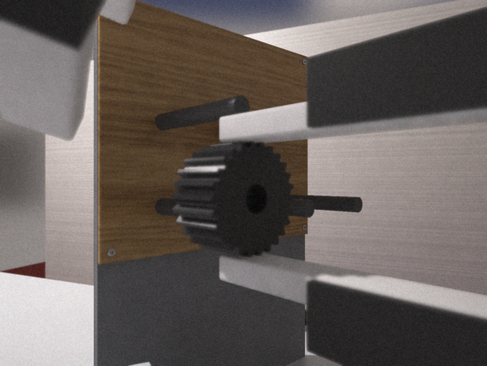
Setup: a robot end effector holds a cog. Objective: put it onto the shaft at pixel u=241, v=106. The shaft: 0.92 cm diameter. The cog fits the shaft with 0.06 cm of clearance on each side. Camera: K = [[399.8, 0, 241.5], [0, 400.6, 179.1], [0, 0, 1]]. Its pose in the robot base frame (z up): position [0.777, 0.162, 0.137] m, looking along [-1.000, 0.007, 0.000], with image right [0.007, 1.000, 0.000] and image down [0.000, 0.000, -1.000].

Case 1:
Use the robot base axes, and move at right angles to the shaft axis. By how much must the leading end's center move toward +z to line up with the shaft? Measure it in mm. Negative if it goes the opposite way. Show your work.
Move toward the bottom of the picture ≈ -35.9 mm, along [-0.08, 0.09, -0.99]
Move further from the camera ≈ 24.3 mm, along [-0.67, 0.74, 0.12]
z: -35.9 × -0.99 + 24.3 × 0.12 = 38.5 mm
So: 38.5
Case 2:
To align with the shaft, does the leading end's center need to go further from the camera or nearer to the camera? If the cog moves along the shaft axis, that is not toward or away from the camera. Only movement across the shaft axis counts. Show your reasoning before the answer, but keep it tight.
Leading end at (215, 196), shaft at (241, 106)
Gap along the axis ≈ 6.8 mm
Pushed straight on, it lands at (205, 196)
Its miss has a component of 44.5 px nearer to the camera
Scale that way ≈ 1.83 px/mm
Offset = 44.5 / 1.83 = 24.3 mm
So: further
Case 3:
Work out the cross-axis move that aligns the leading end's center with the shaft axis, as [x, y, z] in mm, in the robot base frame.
[-13.4, 14.8, 38.5]
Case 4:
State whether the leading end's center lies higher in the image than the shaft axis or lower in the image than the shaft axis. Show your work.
Leading end at (215, 196), shaft at (241, 106)
Gap along the axis ≈ 6.8 mm
Pushed straight on, it lands at (205, 196)
Its miss has a component of 86.6 px toward the bottom of the picture
Scale that way ≈ 2.41 px/mm
Offset = 86.6 / 2.41 = 35.9 mm
So: lower
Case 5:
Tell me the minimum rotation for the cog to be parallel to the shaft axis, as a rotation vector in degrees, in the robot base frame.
[0, 0, 0]
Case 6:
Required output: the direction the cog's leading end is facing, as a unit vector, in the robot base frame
[-0.74, -0.67, 0.00]
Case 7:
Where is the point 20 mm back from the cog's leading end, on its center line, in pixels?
(251, 198)
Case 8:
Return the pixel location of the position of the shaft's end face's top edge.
(241, 95)
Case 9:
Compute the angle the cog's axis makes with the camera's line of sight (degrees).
39°
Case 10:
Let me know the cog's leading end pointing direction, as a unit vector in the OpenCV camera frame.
[-0.68, 0.00, 0.74]
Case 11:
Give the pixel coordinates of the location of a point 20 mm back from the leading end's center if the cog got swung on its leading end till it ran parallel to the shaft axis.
(251, 198)
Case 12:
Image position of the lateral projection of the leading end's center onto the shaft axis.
(252, 103)
